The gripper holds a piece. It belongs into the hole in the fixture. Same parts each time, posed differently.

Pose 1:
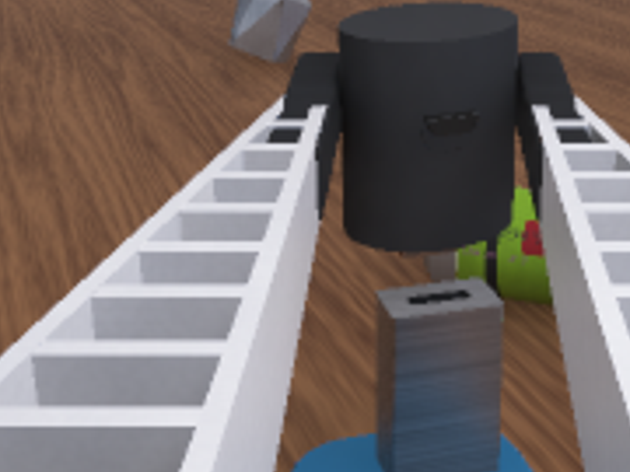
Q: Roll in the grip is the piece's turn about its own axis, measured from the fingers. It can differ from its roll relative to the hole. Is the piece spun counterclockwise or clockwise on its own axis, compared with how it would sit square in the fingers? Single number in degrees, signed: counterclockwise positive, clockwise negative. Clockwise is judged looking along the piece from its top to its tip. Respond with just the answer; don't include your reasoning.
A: 17
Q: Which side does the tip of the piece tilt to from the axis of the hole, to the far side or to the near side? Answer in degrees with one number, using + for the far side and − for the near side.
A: 7
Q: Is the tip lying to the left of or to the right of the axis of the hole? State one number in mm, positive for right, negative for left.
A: -1.6
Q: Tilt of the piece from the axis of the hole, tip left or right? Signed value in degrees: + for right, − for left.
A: 1
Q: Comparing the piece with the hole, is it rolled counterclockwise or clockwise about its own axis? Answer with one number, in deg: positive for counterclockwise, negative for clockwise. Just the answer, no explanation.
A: -1
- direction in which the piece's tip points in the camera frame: [0.00, 0.95, 0.30]

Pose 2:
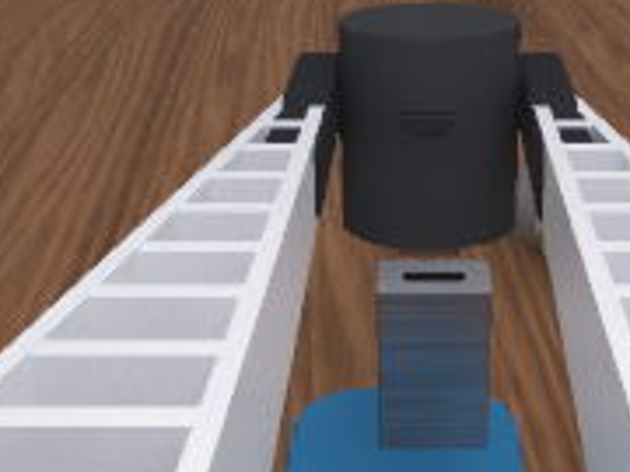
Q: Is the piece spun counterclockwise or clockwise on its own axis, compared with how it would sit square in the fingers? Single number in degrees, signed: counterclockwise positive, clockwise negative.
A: 0
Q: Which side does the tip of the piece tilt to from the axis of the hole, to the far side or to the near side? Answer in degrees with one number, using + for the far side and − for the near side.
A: 0
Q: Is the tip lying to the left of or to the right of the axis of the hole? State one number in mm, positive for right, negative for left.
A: -0.7
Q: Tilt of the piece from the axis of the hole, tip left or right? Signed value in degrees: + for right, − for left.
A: 0
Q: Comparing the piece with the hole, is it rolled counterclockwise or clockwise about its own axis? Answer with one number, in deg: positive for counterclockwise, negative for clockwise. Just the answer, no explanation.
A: 0
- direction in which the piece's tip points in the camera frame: [0.00, 0.96, 0.28]

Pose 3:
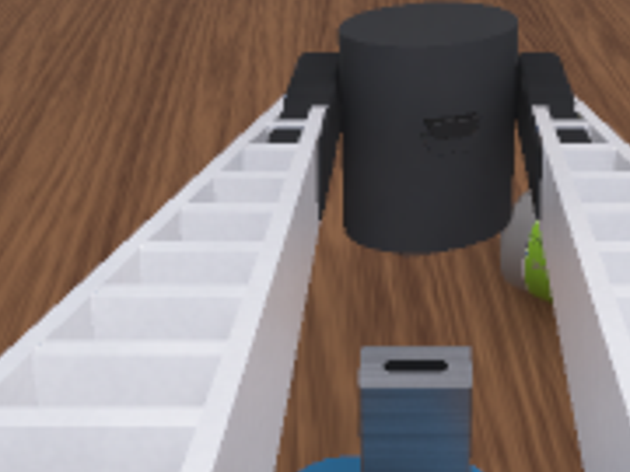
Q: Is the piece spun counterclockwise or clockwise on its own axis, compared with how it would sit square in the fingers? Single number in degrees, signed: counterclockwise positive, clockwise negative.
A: 18
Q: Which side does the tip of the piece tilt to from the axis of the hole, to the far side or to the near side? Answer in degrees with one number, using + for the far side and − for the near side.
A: -1
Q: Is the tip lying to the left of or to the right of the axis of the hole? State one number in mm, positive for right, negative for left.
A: 2.1
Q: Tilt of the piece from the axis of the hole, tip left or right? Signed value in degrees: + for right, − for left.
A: 0
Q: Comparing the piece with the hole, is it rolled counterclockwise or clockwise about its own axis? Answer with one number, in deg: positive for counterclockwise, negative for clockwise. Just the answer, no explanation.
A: 18
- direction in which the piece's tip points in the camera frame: [0.00, 0.94, 0.33]

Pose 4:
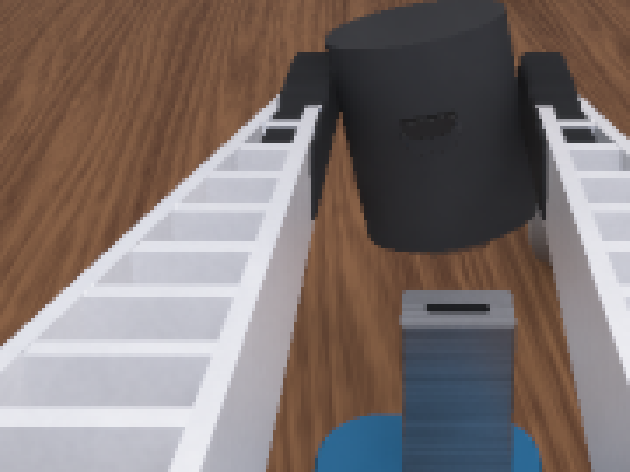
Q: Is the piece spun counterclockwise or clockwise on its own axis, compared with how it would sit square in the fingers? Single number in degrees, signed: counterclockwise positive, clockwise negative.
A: 0
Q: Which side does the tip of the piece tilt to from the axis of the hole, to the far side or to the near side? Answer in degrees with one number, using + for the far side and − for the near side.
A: 1
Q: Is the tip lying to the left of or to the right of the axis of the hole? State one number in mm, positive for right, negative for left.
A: 0.0
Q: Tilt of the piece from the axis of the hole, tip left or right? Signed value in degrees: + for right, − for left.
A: 10
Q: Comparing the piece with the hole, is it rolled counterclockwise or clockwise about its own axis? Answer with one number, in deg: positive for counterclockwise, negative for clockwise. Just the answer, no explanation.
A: 0
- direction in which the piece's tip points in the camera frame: [0.18, 0.93, 0.31]

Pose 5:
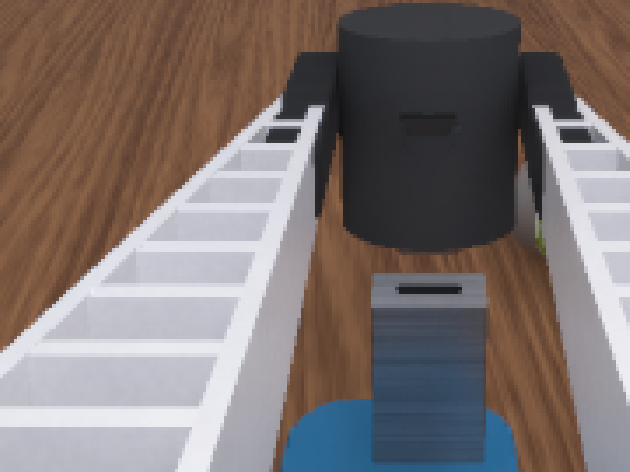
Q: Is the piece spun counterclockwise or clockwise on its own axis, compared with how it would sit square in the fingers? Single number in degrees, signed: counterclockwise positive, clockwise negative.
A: 0
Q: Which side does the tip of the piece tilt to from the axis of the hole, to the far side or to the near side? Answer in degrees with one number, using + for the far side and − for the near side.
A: 0
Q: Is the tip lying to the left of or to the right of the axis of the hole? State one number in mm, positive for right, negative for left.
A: 0.0
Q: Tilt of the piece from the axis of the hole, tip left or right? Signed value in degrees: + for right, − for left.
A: 0
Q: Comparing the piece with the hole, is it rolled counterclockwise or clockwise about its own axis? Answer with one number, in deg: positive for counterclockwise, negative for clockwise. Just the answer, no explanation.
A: 0
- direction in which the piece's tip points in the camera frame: [0.00, 0.95, 0.30]

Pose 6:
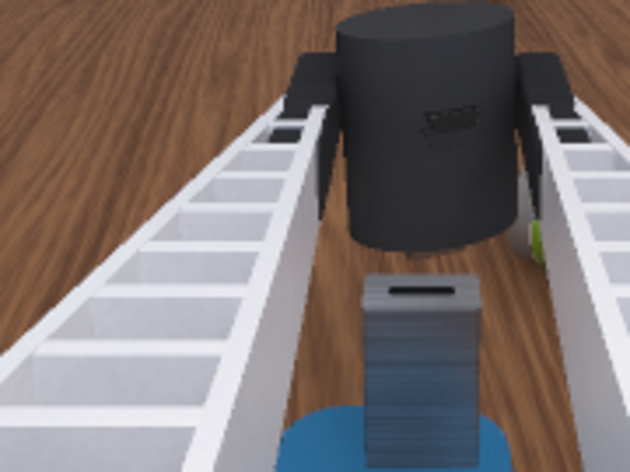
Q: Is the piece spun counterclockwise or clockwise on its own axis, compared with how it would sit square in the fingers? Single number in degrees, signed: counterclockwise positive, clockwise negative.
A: 19
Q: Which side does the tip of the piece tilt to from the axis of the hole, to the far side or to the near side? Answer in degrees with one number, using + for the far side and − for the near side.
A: 0
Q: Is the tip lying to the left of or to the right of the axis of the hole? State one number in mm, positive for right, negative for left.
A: 2.3
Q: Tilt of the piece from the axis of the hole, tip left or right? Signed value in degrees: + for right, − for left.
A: 2
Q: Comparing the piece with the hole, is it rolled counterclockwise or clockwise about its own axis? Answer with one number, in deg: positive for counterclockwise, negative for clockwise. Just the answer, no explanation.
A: 19
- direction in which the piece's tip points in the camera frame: [0.04, 0.96, 0.27]

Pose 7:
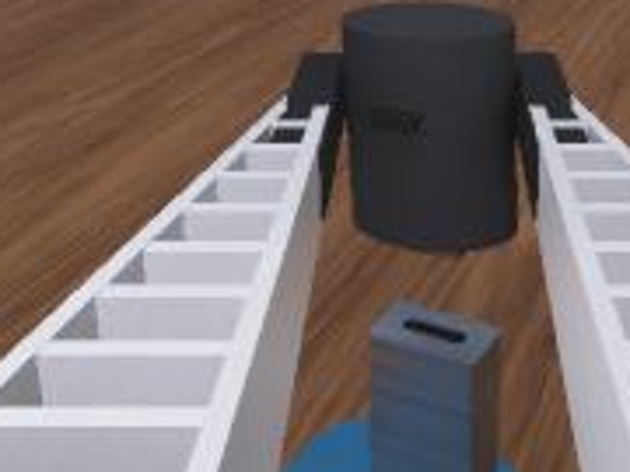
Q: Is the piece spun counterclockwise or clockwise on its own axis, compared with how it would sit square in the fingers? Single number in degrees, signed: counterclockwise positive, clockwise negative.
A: -27
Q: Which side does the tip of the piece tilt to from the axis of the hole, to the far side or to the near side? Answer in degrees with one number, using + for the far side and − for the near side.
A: -1
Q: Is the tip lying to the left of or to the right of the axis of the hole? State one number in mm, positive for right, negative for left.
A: 0.0
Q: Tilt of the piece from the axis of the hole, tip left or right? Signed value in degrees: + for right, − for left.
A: 2
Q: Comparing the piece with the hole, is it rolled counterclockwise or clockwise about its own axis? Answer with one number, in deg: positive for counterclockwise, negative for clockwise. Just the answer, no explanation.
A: 1
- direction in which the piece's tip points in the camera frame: [0.03, 0.96, 0.28]

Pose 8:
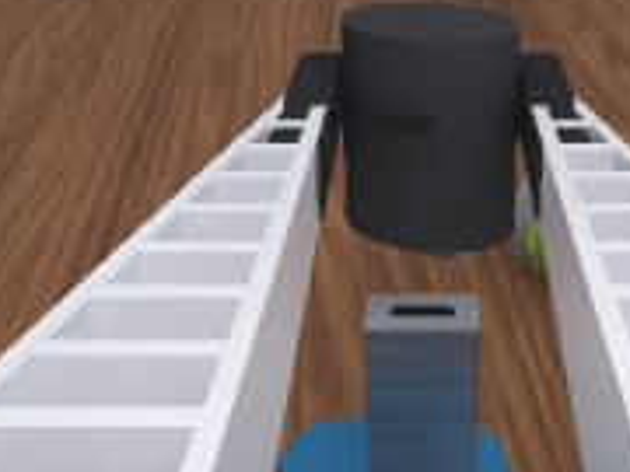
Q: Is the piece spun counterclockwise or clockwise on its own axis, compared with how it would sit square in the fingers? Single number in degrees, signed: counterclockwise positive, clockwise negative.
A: -18
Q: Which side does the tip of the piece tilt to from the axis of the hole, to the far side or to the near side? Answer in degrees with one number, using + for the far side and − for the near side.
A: 0
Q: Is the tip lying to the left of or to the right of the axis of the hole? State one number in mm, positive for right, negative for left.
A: 1.0
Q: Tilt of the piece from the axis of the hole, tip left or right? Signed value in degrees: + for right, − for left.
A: 0
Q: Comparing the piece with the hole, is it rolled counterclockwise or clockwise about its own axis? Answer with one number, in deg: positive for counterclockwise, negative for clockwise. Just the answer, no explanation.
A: -18
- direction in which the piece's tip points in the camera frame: [0.00, 0.95, 0.30]
